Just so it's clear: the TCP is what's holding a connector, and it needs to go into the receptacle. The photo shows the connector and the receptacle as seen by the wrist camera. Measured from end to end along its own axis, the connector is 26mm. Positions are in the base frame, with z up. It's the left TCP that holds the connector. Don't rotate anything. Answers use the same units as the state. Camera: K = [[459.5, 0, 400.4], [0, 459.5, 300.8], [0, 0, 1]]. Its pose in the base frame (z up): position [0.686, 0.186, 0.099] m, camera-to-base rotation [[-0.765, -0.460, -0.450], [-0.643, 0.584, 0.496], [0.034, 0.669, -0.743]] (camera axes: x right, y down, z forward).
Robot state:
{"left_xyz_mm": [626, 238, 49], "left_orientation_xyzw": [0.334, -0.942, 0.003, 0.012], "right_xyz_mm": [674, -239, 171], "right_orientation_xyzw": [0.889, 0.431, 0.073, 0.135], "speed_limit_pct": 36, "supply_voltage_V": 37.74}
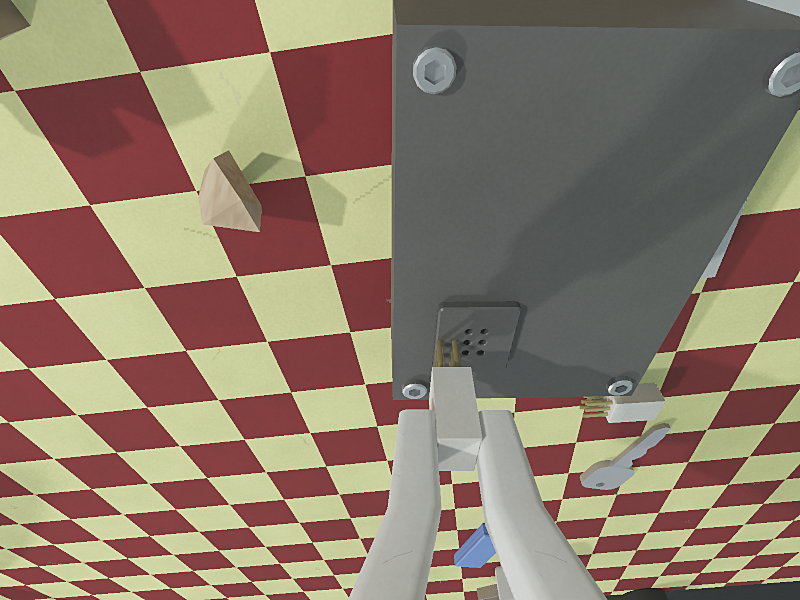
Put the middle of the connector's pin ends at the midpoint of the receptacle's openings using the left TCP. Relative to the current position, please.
[-3, -6, 0]
